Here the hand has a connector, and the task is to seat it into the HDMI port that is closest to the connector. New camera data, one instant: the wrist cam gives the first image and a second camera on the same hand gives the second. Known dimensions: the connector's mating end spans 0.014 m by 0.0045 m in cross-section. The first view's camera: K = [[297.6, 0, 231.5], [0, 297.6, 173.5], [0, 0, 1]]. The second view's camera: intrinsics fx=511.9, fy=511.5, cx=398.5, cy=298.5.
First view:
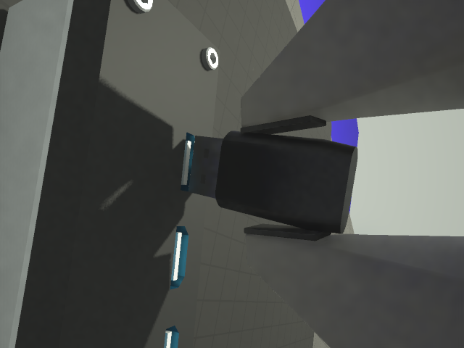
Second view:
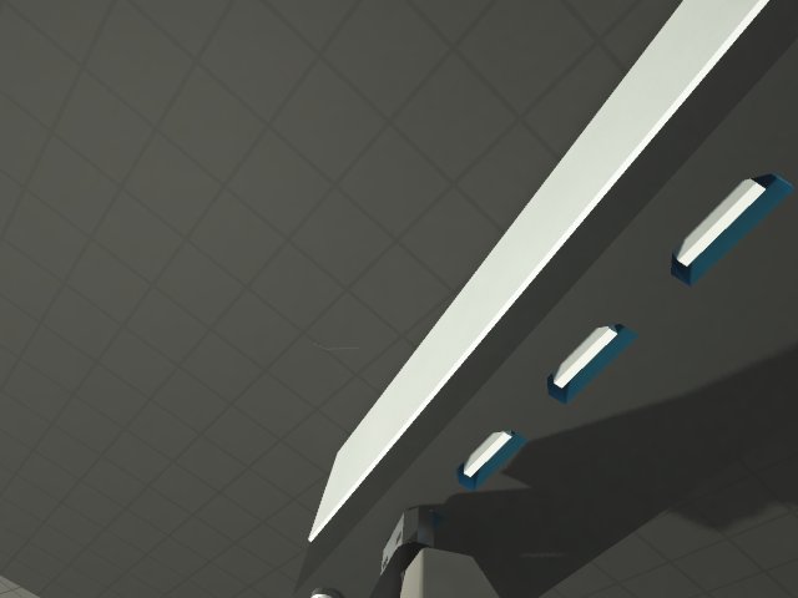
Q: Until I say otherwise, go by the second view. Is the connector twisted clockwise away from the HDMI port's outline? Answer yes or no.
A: No

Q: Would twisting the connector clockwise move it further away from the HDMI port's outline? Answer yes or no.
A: No

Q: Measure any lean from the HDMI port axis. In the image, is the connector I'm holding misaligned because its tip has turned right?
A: No

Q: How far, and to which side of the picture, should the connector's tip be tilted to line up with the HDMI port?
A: 4.2° to the right

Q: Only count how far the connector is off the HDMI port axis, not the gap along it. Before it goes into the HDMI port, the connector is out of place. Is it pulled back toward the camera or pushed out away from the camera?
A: Pulled back

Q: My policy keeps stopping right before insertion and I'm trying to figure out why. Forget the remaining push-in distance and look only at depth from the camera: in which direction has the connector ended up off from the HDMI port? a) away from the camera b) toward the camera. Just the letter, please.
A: b

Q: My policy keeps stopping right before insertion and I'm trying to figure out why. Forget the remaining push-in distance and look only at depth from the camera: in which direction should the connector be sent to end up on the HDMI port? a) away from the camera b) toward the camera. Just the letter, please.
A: a

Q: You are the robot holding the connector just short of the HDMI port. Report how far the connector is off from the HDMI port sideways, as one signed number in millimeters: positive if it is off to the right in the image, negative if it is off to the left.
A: -1.1 mm

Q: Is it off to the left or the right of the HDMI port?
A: left

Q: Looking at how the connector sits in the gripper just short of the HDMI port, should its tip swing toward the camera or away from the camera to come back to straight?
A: Its tip should swing 7.9° toward the camera.

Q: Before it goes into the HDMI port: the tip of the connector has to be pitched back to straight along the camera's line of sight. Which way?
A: Toward the lens
